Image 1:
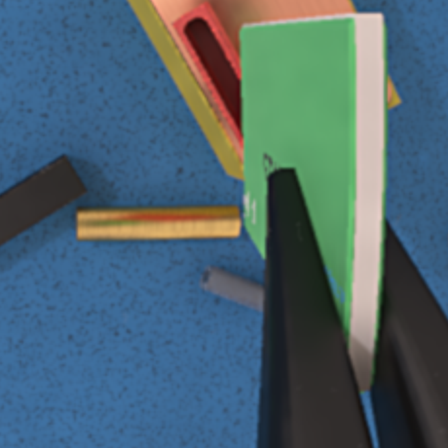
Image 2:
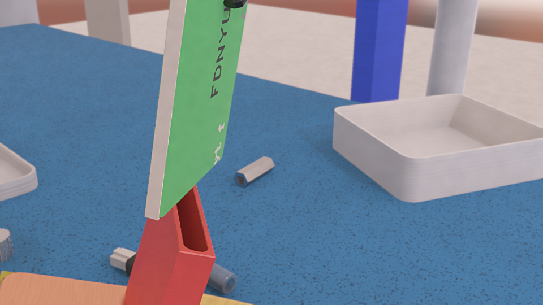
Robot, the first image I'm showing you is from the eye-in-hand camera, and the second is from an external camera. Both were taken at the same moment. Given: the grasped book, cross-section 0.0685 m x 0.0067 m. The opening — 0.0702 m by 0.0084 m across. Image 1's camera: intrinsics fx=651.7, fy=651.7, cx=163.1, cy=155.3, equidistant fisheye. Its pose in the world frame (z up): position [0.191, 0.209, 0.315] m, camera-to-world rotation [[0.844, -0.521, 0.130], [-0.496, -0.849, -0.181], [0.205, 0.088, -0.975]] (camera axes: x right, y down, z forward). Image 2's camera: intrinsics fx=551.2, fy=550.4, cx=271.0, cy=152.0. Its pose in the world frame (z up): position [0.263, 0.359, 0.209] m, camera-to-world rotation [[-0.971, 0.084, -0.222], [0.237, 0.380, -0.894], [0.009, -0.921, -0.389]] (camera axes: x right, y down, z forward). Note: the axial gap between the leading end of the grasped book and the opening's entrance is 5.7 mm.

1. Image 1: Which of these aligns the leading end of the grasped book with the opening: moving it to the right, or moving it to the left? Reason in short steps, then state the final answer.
Tip at [252, 130], opening at [243, 112]
Gap along the axis ≈ 5.7 mm
Pushed straight in, it lands at [251, 126]
Its miss has a component of 8.9 px to the right
Scale that way ≈ 2.99 px/mm
Offset = 8.9 / 2.99 = 3.0 mm
=> left
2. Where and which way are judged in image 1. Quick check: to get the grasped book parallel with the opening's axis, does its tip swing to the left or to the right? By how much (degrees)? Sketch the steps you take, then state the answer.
Tip at [252, 130]
50 mm back along its center line: [288, 158]
If it were straight, that would be at [263, 172]
The difference has a component of 24.9 px to the right
At about 3.94 px/mm, that's 24.9 / 3.94 = 6.3 mm
Its tail end leans asin(6.3 / 50) = 7° that way, so its tip points to the left
=> right, 7°
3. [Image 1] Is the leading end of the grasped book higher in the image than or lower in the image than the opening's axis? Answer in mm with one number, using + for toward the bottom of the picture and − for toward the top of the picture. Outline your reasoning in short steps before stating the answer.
Tip at [252, 130], opening at [243, 112]
Gap along the axis ≈ 5.7 mm
Pushed straight in, it lands at [251, 126]
Its miss has a component of 14.3 px toward the bottom of the picture
Scale that way ≈ 2.94 px/mm
Offset = 14.3 / 2.94 = 4.9 mm
=> 4.9
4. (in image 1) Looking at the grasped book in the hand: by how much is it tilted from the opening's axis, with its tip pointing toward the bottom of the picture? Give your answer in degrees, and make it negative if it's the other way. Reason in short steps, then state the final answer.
Tip at [252, 130]
50 mm back along its center line: [288, 158]
If it were straight, that would be at [263, 172]
The difference has a component of 14.5 px toward the top of the picture
At about 3.83 px/mm, that's 14.5 / 3.83 = 3.8 mm
Its tail end leans asin(3.8 / 50) = 4° that way, so its tip points toward the bottom of the picture
=> 4
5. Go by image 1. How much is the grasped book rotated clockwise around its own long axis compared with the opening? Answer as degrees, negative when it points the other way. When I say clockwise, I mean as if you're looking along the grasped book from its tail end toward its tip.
27
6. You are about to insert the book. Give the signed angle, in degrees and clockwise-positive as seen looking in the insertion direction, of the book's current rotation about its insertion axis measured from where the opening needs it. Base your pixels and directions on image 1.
+27°
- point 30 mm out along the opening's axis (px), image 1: [247, 131]
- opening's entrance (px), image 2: [186, 201]
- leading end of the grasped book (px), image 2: [188, 182]
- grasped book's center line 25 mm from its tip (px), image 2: [197, 122]
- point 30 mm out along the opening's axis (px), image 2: [208, 131]
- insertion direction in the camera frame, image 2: [-0.32, 0.90, 0.30]
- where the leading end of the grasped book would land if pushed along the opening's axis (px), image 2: [184, 195]
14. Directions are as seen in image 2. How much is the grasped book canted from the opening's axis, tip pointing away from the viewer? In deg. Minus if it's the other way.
2
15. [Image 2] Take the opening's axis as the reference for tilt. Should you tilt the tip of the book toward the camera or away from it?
toward
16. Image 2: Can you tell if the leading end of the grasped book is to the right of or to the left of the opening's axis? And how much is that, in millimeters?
left, 1.5 mm
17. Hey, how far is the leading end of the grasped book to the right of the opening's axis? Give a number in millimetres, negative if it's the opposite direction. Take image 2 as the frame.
-1.5
